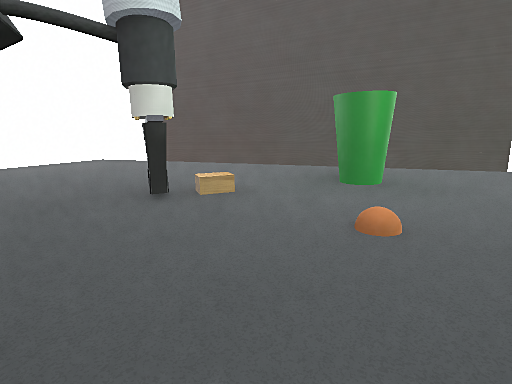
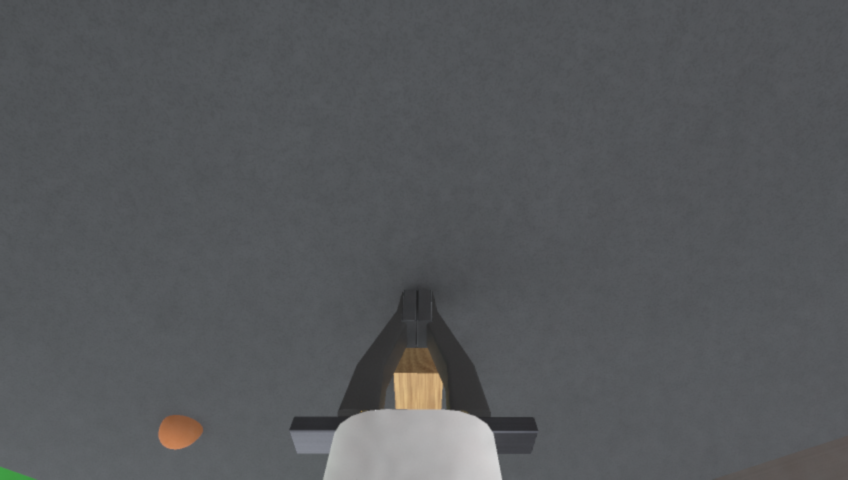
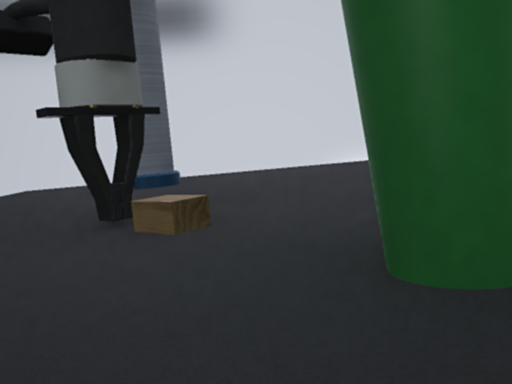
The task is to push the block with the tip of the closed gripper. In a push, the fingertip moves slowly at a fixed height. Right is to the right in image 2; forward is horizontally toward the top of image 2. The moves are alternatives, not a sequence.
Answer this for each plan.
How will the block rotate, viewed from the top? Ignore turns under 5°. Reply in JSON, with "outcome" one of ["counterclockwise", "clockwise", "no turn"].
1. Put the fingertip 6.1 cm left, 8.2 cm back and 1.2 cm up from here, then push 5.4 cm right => {"outcome": "counterclockwise"}
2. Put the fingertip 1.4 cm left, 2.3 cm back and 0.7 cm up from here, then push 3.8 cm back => {"outcome": "counterclockwise"}
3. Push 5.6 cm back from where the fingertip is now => {"outcome": "no turn"}
